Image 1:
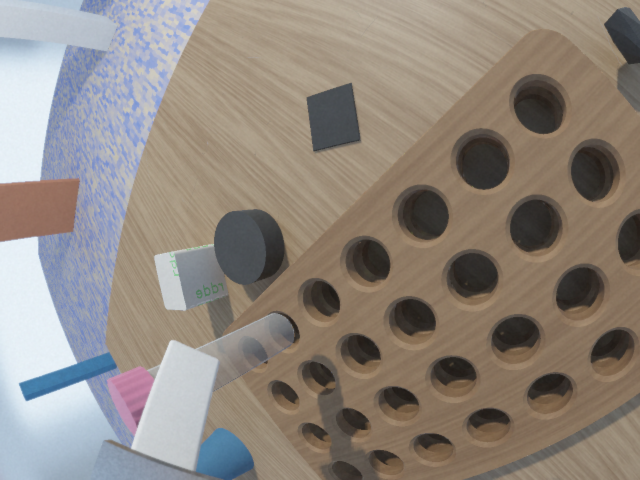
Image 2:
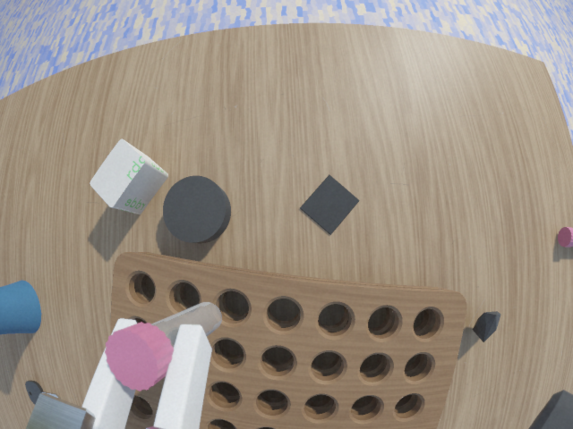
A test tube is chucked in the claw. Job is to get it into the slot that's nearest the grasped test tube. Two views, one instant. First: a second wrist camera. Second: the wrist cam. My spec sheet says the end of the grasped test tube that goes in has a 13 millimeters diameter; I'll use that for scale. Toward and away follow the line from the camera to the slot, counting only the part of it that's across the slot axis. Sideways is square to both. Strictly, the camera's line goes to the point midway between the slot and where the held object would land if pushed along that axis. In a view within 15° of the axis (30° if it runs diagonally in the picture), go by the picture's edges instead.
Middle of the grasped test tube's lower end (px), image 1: (281, 329)
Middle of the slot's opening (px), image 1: (318, 303)
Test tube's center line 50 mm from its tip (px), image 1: (155, 394)
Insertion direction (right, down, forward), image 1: [0.51, -0.12, 0.85]
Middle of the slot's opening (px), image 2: (231, 308)
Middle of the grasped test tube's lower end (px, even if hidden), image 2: (208, 316)
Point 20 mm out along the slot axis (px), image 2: (221, 317)
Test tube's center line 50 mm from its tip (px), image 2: (149, 350)
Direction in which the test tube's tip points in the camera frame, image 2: [0.06, 0.15, 0.99]
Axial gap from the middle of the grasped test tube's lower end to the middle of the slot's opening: 19 mm
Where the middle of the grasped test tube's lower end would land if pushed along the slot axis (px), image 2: (218, 307)
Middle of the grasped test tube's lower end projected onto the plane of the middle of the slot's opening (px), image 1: (310, 313)
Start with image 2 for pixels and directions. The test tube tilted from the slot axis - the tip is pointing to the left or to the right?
Right
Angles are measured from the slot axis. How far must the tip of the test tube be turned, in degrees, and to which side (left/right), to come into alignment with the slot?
3.0 degrees, left
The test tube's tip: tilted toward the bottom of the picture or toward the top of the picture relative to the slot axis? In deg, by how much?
Down, 1.1°
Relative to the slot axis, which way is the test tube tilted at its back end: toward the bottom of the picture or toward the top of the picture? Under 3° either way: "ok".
ok
